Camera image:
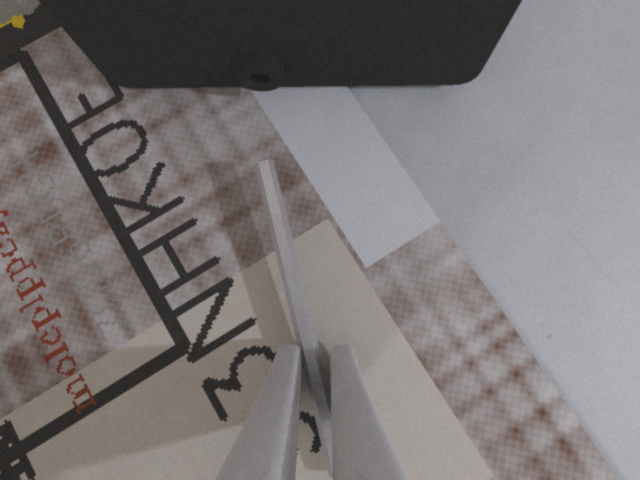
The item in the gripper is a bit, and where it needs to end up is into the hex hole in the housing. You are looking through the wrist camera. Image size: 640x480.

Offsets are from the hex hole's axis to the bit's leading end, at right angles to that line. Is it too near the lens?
No
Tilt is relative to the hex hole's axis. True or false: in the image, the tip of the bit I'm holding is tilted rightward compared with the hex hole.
False
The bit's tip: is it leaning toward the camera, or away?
toward
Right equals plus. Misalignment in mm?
1 mm
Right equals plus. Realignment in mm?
-1 mm
